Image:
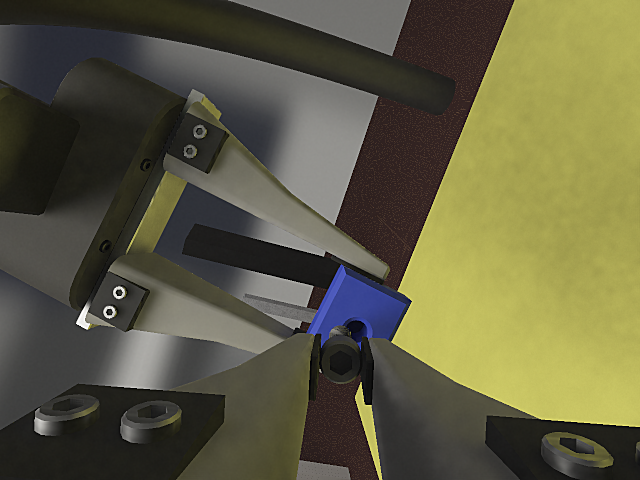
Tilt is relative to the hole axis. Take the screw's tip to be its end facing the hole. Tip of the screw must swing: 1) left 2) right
1
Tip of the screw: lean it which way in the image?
Left
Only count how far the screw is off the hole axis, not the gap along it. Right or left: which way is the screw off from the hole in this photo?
It's off to the left.
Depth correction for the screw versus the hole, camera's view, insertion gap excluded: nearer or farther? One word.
farther
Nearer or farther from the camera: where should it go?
farther
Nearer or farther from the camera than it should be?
nearer
